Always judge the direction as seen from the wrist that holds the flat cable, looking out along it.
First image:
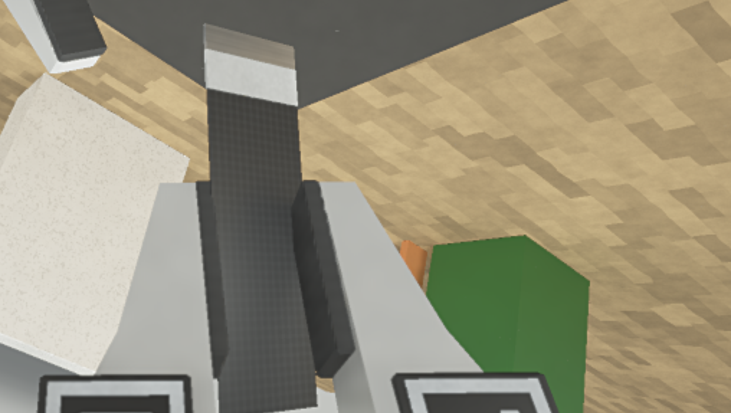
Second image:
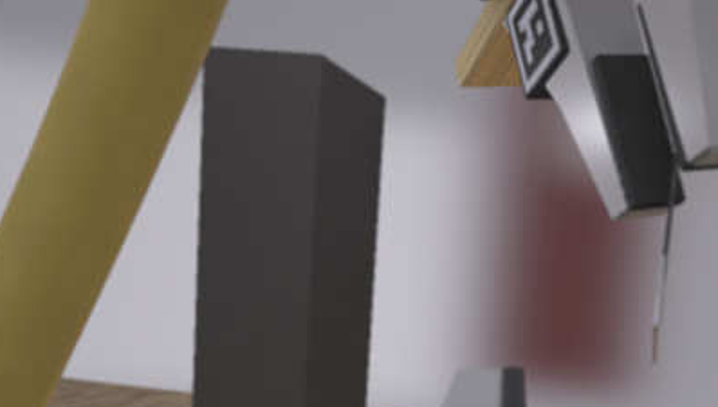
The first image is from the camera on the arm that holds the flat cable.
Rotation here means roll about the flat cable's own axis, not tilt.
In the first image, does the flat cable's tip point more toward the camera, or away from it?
Away

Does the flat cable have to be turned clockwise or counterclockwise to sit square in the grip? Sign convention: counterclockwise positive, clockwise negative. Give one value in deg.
30
